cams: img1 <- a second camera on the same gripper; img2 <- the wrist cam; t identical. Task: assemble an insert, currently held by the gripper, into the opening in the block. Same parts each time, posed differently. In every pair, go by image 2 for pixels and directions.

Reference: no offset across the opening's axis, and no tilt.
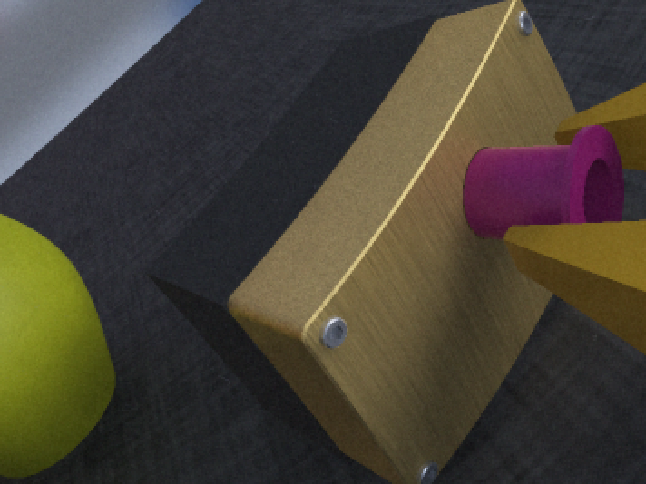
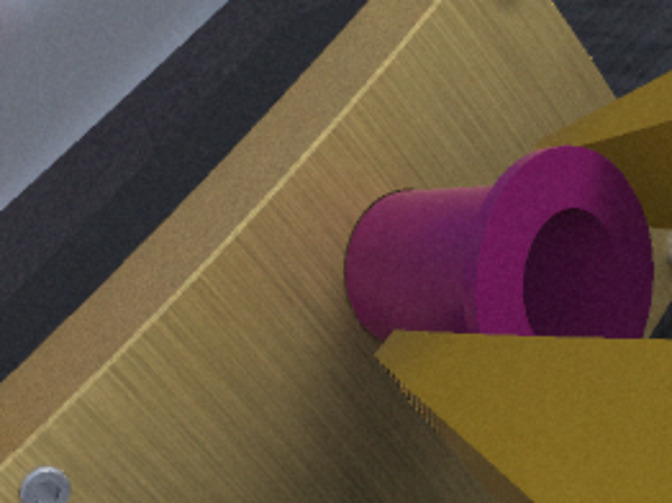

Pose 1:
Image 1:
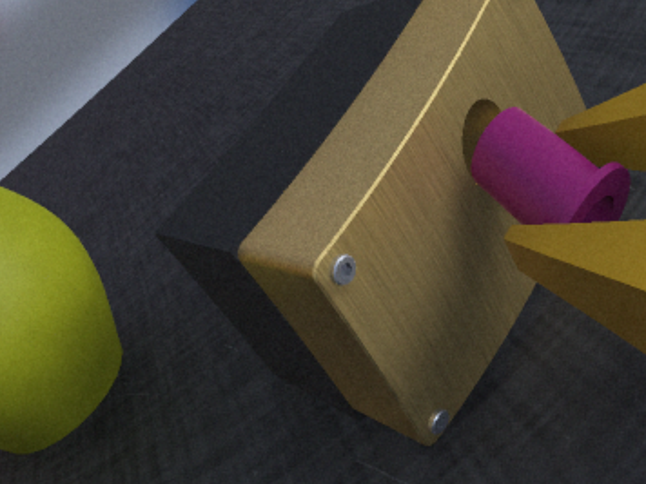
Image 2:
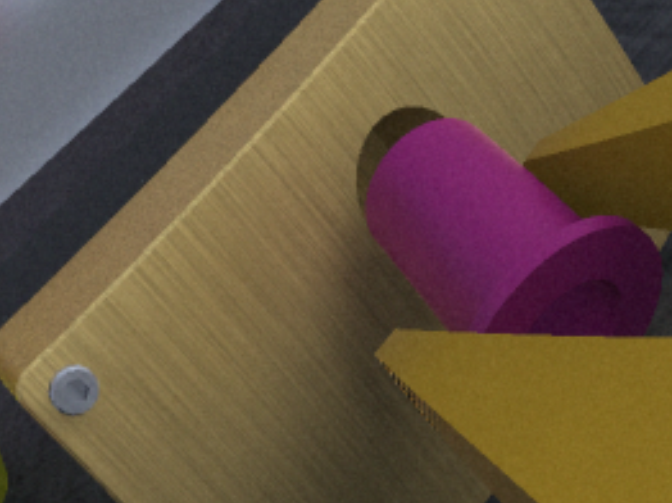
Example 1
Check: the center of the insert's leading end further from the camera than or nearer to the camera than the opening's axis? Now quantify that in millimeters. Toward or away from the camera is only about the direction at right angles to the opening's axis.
nearer, 1.7 mm

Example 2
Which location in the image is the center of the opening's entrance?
(418, 182)

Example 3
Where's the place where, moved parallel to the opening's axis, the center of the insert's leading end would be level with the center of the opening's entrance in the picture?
(408, 190)

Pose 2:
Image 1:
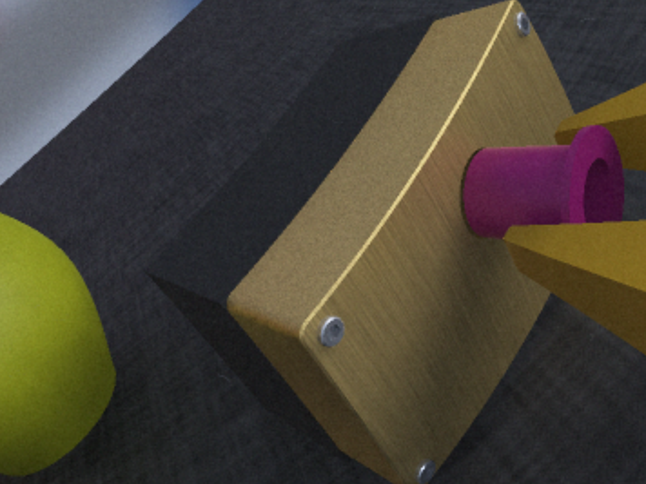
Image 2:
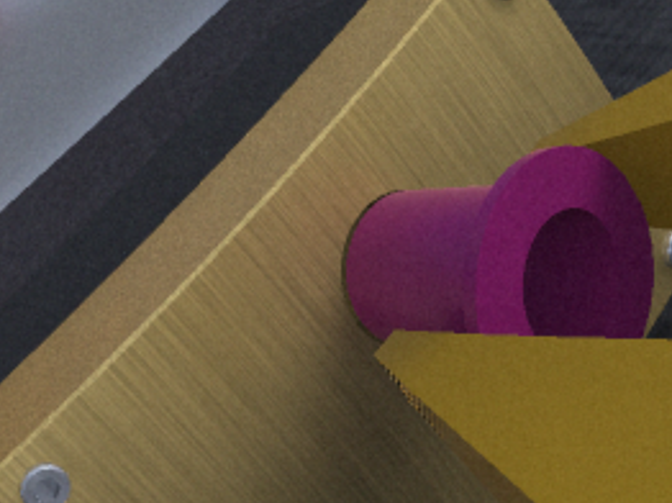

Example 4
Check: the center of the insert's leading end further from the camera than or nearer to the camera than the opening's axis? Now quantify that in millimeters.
nearer, 0.1 mm

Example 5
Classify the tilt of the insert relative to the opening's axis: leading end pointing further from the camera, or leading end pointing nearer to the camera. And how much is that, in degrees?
0°

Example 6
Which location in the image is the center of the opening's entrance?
(406, 268)

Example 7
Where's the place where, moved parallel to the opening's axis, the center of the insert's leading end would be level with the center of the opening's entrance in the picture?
(405, 267)

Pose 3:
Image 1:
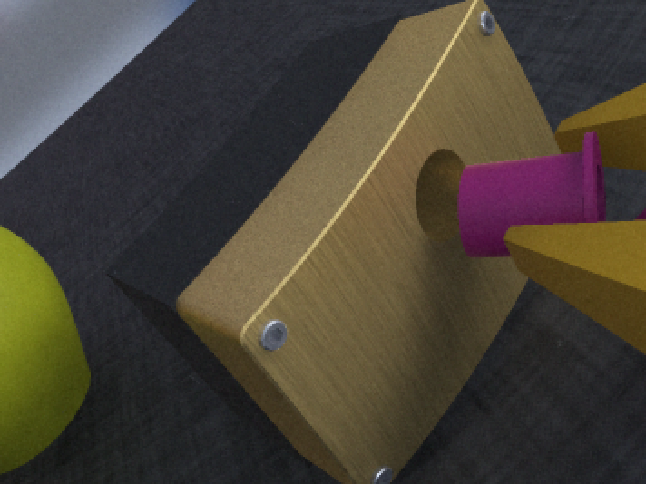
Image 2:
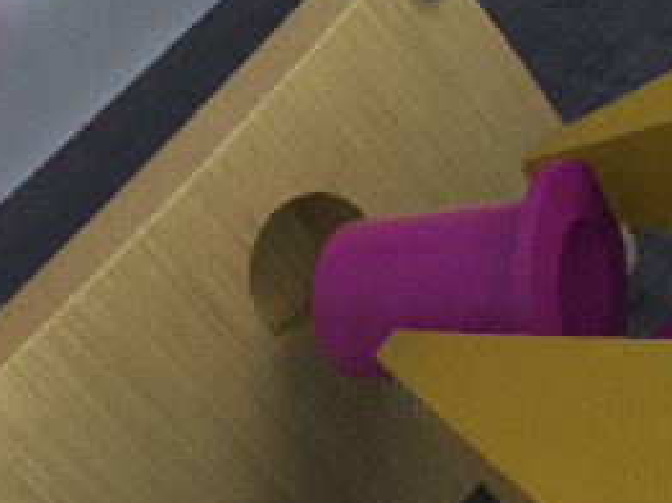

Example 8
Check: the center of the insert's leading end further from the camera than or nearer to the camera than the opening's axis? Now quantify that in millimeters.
further, 3.4 mm

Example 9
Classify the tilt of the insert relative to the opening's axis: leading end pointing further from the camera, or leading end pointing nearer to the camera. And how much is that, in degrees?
nearer, 20°

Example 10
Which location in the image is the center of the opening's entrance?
(319, 272)

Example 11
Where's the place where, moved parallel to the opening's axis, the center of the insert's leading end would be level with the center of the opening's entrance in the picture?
(338, 296)
